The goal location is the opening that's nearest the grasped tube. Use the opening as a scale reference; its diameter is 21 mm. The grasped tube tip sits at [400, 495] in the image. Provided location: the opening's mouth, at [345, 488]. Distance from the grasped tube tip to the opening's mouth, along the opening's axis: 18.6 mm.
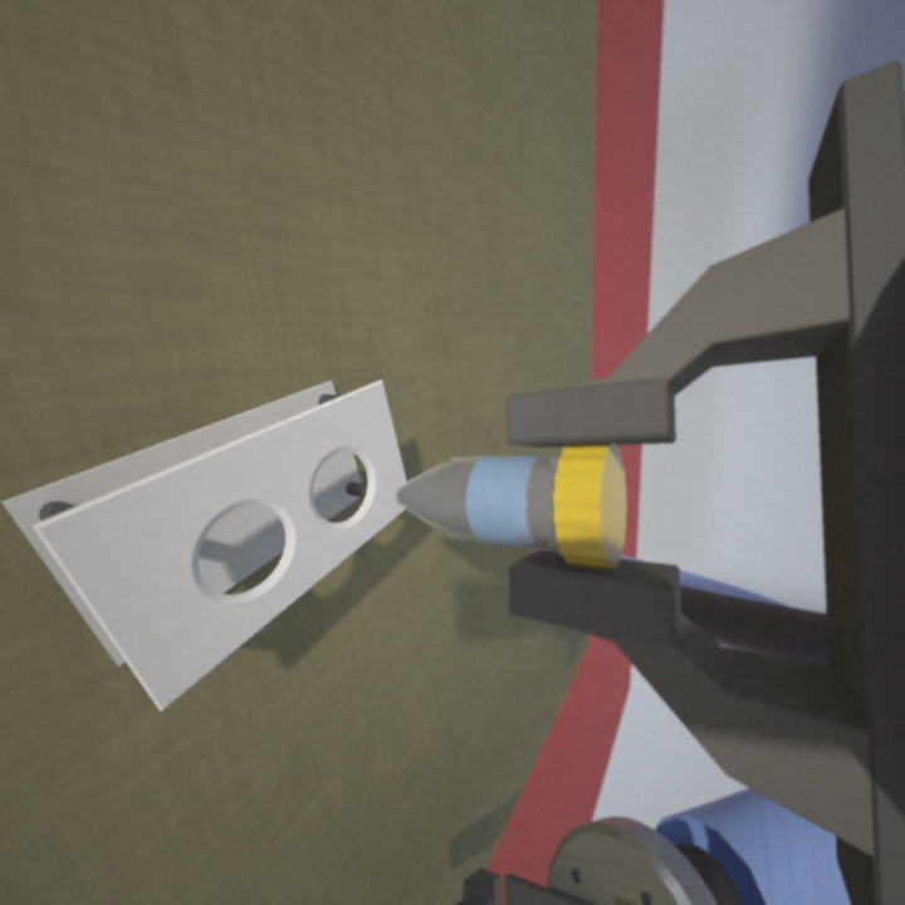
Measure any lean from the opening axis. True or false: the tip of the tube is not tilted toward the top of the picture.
True

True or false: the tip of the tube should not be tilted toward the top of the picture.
False

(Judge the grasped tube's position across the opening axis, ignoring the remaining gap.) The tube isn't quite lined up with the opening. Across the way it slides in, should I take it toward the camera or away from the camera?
toward

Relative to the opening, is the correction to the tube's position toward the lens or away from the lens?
Toward the lens

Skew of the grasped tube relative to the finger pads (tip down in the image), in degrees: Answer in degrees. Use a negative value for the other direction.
0

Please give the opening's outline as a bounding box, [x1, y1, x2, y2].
[314, 452, 372, 524]

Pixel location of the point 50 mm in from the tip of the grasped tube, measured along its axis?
[590, 503]

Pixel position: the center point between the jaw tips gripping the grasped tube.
[525, 500]

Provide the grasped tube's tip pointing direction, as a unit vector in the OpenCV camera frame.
[-0.84, 0.03, 0.54]

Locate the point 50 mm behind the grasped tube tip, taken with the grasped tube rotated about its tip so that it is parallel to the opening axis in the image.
[588, 532]

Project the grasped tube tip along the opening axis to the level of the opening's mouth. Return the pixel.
[352, 485]

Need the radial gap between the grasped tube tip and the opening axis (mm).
2.7 mm
